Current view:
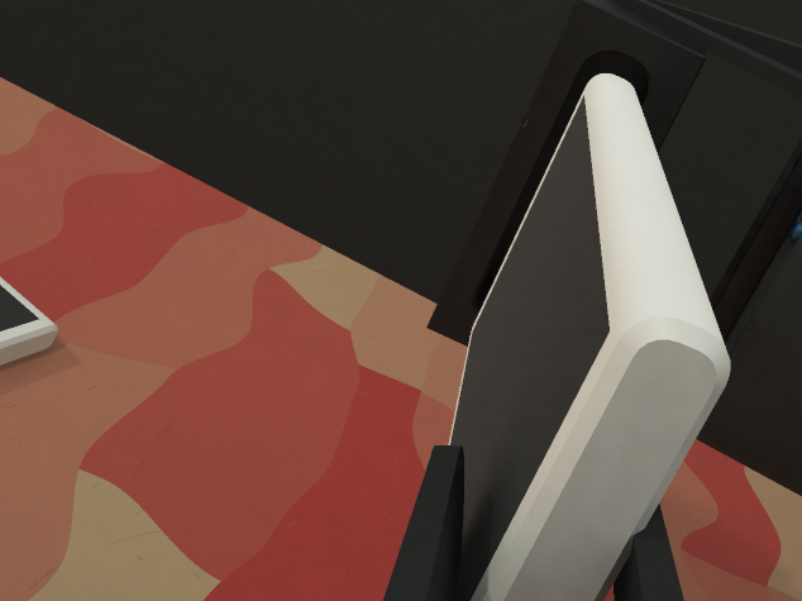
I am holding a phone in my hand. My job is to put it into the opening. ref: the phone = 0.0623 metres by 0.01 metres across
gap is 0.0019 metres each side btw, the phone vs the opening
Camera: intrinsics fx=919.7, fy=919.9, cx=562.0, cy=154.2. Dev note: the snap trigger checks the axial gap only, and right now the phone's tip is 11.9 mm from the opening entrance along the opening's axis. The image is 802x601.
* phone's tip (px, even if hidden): (550, 218)
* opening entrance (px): (558, 201)
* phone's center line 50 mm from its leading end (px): (546, 342)
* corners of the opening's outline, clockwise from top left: (594, 44), (658, 74), (524, 342), (467, 315)
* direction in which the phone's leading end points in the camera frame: [0.00, -0.29, 0.96]
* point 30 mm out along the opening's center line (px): (539, 257)
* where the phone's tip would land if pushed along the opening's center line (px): (557, 198)

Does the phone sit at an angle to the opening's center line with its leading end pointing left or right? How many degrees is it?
left, 5.7°

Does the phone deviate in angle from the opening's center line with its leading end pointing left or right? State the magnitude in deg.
left, 5.7°

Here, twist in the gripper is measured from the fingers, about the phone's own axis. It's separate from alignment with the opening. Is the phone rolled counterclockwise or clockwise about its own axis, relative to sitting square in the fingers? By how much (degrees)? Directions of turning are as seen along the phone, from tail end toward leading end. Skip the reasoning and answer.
clockwise, 22.2°
